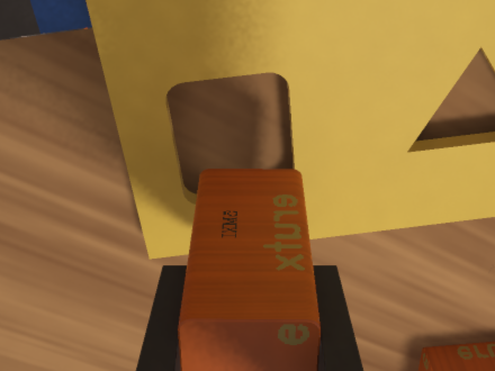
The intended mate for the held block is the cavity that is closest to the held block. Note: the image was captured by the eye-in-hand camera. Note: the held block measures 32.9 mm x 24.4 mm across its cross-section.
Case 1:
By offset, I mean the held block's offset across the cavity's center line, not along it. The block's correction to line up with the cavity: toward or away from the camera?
Toward
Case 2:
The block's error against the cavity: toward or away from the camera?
Away
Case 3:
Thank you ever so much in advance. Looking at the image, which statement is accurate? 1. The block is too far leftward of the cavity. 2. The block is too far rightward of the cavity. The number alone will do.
2
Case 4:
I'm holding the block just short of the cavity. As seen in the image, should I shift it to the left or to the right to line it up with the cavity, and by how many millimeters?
To the left, 2.1 mm
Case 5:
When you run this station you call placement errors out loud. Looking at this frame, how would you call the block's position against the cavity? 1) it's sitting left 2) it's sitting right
2
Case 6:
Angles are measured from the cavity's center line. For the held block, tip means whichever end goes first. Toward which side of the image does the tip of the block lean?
Right
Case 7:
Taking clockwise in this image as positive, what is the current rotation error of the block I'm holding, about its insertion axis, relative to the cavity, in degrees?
+5°
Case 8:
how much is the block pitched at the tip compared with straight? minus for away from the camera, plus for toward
-7°
